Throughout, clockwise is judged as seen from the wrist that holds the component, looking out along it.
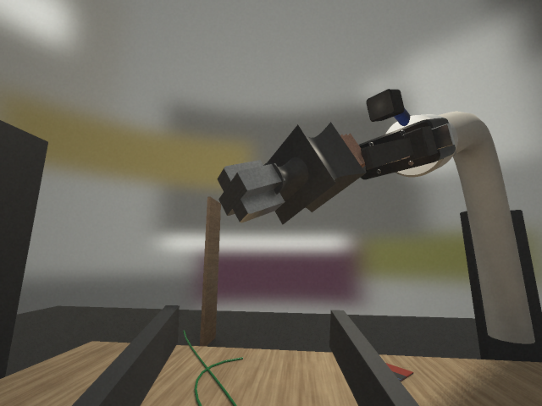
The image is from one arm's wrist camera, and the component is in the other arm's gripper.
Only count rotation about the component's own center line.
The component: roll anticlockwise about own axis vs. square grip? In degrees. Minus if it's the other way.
-20
